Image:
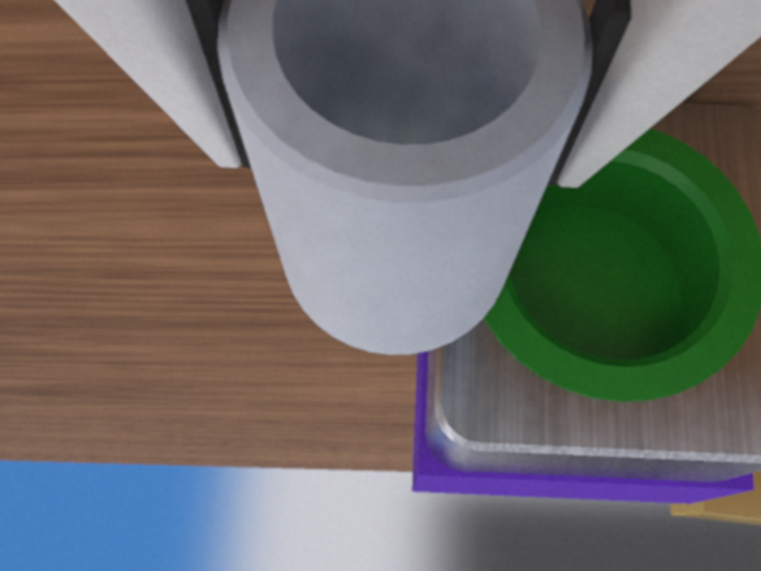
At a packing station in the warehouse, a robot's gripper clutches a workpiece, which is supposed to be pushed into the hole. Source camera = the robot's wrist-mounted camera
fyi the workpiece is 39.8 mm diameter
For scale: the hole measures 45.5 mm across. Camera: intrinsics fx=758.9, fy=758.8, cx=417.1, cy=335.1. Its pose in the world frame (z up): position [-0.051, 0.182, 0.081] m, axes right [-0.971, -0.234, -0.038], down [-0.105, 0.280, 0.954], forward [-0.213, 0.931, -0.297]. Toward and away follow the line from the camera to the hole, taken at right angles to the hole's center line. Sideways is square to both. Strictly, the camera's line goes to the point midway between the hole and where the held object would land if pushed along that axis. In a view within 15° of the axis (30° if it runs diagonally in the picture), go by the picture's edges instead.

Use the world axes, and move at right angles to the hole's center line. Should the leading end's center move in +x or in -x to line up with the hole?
-x
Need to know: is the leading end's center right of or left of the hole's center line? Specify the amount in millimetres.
39.0 mm left
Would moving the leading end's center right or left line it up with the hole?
right
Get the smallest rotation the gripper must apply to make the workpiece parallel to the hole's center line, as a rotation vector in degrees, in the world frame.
[0, 0, 0]
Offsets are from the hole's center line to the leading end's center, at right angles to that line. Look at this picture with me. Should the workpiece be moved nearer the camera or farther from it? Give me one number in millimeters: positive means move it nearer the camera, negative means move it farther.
-26.2 mm
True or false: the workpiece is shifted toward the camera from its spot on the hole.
True
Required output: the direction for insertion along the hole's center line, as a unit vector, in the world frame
[-0.19, 0.98, 0.00]
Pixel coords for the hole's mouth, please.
[616, 252]
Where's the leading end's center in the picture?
[396, 245]
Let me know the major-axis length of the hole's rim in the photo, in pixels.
220
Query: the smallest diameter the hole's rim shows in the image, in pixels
194
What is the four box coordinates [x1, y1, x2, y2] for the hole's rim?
[508, 156, 723, 356]
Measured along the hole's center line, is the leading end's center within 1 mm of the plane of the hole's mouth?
no
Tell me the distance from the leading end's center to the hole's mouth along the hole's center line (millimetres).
21.6
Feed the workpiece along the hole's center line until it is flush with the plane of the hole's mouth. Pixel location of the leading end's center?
[394, 289]
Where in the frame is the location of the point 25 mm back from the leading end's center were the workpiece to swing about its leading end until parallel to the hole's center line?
[399, 175]
